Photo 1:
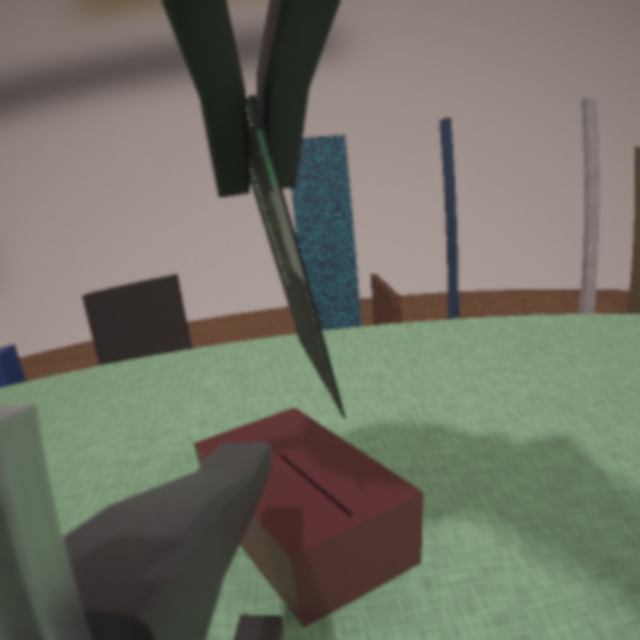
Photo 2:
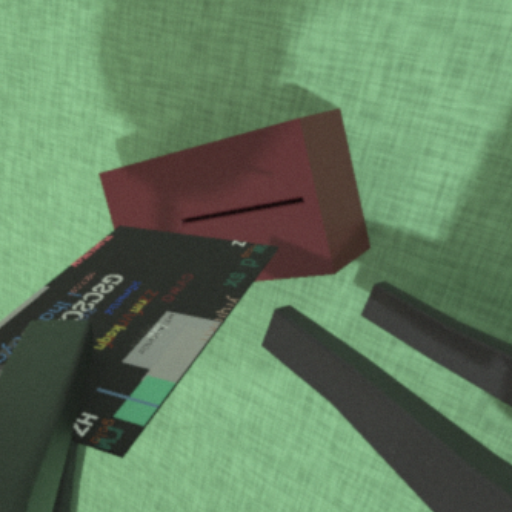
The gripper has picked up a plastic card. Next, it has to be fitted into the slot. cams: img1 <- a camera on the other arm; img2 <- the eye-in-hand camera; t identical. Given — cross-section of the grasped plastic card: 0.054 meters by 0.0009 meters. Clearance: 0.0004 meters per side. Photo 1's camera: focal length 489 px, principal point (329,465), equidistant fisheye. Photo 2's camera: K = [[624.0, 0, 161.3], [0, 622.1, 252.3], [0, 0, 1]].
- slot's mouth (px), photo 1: (312,480)
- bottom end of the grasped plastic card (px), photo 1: (319,374)
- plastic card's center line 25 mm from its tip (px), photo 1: (299,305)
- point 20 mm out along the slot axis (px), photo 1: (306,435)
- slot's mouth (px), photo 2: (237,211)
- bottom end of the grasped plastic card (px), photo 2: (194,236)
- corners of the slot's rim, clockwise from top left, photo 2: (181,219), (300,197), (301,202), (182,223)
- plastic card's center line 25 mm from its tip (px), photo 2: (155,275)
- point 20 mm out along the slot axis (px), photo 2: (208,223)
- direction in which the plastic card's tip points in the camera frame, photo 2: [0.47, -0.46, 0.75]
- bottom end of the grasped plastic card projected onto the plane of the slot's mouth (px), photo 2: (268,203)
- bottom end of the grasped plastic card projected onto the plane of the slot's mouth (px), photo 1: (333,496)
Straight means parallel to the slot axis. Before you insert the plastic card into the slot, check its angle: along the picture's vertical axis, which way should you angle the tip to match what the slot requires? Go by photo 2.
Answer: Down
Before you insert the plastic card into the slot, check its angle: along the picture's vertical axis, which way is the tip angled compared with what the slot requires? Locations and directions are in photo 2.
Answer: Up
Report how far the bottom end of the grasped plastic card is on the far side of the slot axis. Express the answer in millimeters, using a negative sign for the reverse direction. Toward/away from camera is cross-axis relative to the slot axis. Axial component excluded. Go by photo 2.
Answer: -14
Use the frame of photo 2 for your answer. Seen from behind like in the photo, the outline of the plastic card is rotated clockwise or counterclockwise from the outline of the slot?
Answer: clockwise
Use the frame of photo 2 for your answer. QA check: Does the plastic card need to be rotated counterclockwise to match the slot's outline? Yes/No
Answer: Yes
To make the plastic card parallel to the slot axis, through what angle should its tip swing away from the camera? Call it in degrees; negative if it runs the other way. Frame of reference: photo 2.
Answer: -2
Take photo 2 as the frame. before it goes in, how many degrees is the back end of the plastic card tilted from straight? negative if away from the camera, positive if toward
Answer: +2°
